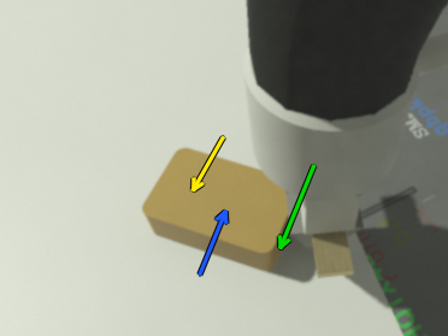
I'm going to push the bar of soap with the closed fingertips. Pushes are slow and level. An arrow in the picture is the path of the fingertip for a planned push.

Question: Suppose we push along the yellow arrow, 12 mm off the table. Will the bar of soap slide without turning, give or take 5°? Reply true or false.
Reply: false
